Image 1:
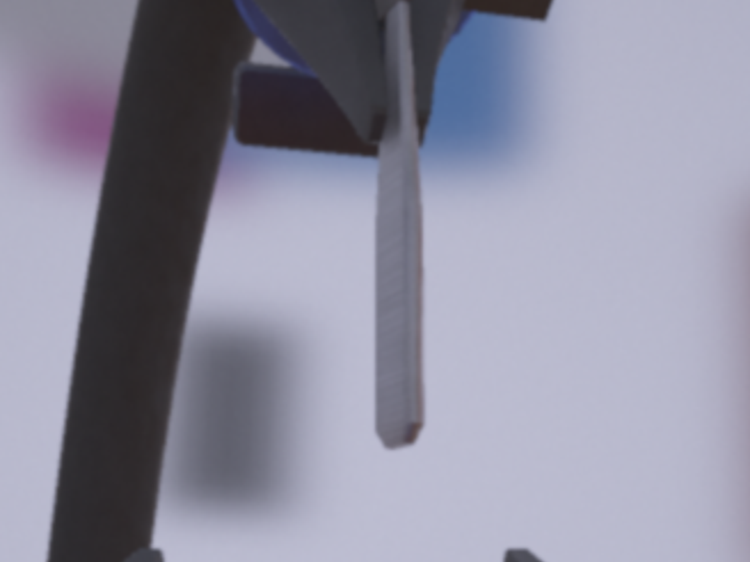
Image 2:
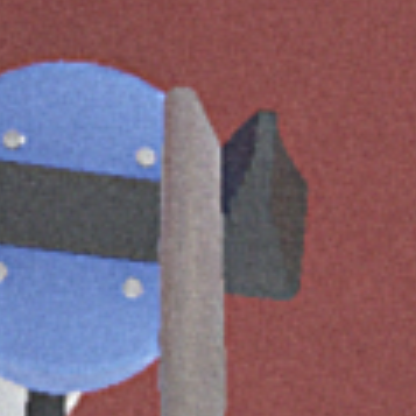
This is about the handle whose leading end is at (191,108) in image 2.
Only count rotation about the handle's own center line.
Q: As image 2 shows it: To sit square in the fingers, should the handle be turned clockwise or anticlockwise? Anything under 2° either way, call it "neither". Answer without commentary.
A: Clockwise
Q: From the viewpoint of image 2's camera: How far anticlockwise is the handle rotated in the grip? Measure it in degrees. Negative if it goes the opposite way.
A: 21
